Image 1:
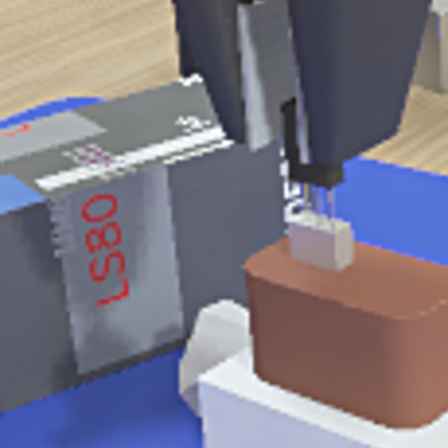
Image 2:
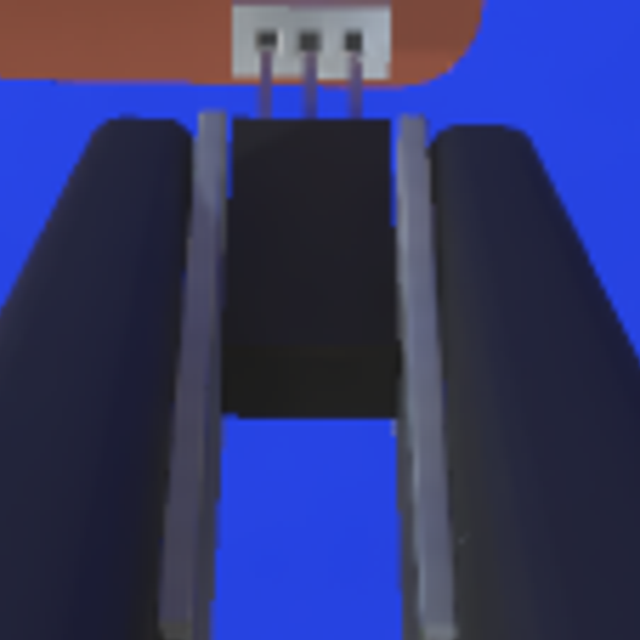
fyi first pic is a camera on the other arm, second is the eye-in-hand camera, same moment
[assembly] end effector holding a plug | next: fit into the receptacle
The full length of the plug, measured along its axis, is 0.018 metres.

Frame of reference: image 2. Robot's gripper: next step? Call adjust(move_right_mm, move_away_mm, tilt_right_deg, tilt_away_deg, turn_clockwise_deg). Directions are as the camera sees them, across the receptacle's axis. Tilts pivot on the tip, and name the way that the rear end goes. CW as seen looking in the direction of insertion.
adjust(0.0, 0.1, -1, 0, 0)
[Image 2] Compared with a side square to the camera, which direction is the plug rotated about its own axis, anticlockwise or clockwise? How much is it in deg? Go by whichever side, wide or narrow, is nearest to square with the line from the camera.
clockwise, 0.6°
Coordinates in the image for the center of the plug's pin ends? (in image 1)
(318, 215)
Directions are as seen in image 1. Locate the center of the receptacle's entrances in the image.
(319, 221)
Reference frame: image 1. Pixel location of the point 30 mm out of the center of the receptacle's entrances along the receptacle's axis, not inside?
(306, 38)
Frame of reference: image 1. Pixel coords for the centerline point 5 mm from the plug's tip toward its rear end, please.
(316, 185)
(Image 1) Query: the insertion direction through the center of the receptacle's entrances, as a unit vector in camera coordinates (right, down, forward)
[0.08, 0.95, 0.29]
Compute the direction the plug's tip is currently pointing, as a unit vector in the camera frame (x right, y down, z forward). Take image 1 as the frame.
[0.09, 0.96, 0.28]
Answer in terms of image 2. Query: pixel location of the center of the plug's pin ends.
(310, 57)
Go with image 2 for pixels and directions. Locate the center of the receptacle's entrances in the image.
(310, 42)
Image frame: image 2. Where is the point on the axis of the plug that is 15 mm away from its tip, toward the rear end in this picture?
(310, 315)
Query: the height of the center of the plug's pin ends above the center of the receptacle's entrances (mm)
1.2 mm
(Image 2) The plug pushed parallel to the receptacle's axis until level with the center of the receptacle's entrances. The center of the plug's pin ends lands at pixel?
(310, 40)
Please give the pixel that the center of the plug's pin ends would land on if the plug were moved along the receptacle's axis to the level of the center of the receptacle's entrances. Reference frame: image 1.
(318, 222)
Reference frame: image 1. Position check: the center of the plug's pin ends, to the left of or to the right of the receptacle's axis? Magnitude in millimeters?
left, 0.1 mm
